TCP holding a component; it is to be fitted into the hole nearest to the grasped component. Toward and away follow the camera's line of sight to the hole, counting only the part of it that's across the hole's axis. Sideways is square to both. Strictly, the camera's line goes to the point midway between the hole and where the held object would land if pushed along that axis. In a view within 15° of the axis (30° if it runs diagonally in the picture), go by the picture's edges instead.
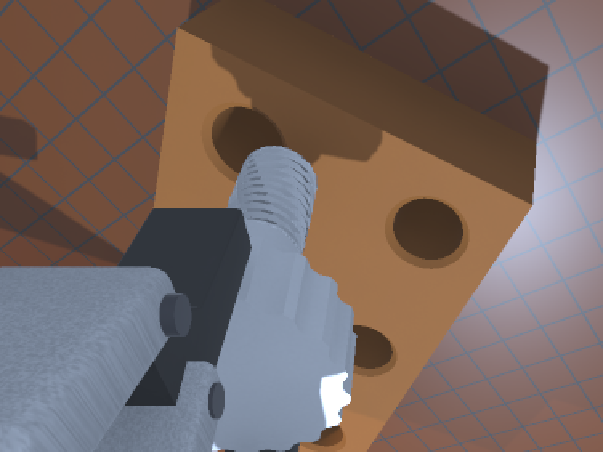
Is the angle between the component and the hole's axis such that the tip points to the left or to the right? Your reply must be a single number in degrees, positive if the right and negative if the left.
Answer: -11
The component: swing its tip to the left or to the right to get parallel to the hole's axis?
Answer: right
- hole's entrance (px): (245, 147)
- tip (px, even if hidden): (279, 178)
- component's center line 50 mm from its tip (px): (241, 313)
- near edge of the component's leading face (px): (298, 155)
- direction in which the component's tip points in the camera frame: [0.00, -0.74, 0.68]
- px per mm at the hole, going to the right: 3.9
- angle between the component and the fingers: 0 degrees
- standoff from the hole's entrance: 12 mm
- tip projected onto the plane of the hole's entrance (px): (294, 158)
